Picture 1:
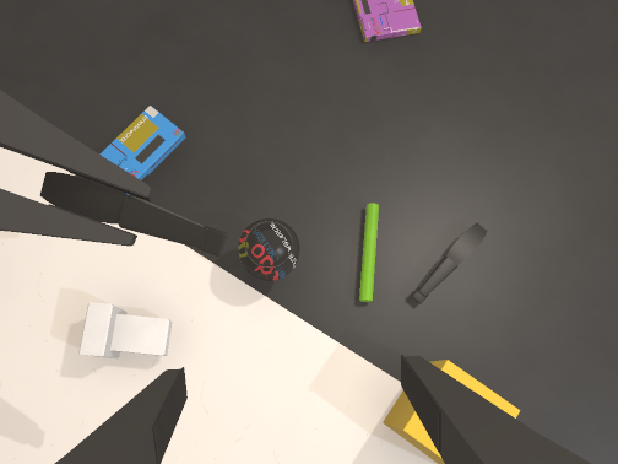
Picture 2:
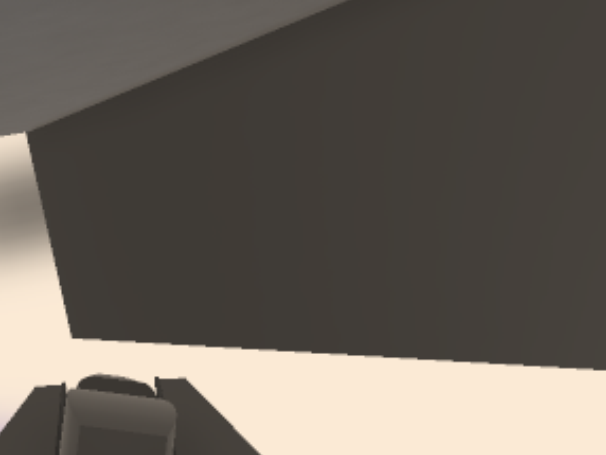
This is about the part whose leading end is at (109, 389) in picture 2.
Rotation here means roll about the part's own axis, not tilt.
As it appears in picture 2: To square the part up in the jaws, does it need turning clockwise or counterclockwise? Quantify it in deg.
11° counterclockwise
